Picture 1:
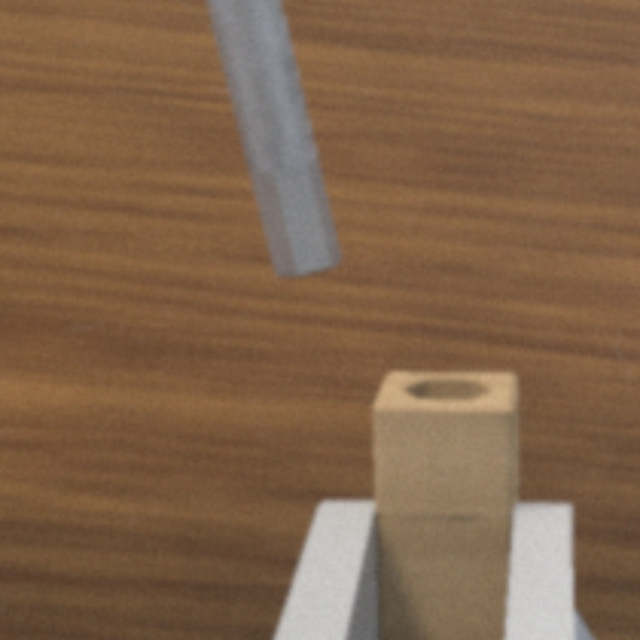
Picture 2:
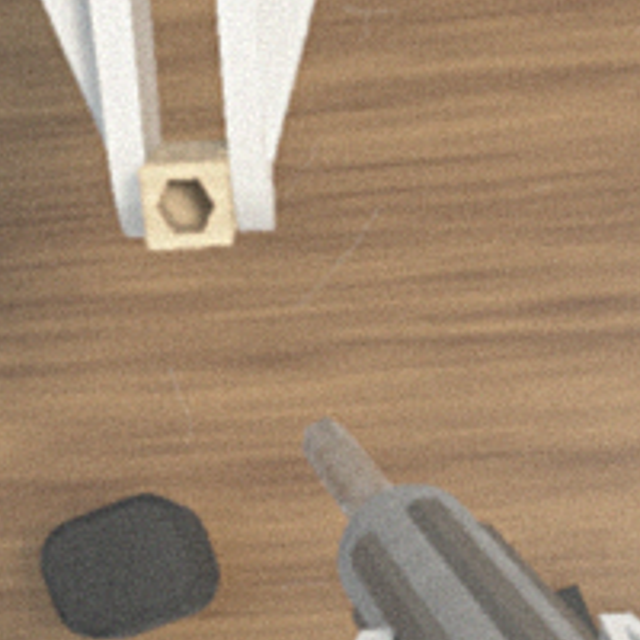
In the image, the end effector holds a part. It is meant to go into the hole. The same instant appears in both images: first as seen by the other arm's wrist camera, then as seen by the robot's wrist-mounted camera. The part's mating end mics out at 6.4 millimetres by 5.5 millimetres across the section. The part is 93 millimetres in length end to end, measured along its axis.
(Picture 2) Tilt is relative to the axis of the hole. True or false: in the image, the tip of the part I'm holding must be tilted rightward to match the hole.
True
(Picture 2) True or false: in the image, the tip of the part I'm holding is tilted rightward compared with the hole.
False
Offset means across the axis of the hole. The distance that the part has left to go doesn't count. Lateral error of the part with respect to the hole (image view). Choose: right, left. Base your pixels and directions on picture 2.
Right
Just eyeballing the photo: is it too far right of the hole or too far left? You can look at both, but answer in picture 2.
It's too far right.
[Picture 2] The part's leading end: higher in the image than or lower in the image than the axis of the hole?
lower
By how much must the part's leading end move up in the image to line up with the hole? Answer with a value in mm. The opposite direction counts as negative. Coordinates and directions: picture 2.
+28
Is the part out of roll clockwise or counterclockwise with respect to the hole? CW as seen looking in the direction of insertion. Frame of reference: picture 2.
counterclockwise
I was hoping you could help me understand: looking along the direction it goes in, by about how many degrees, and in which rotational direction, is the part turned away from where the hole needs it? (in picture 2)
21° counterclockwise
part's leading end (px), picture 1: (310, 271)
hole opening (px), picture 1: (447, 388)
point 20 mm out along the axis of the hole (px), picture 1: (445, 125)
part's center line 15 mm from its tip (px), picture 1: (270, 110)
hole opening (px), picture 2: (185, 206)
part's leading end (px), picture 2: (323, 440)
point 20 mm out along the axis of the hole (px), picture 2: (171, 234)
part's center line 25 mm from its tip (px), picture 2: (367, 499)
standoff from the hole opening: 3 mm
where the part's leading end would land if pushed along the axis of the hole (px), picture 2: (323, 433)
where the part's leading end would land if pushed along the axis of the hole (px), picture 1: (311, 303)
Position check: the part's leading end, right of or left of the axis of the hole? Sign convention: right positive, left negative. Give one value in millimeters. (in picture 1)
-11
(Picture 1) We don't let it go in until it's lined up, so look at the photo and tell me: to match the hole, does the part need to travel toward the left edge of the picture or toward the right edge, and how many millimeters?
Toward the right edge, 11 mm
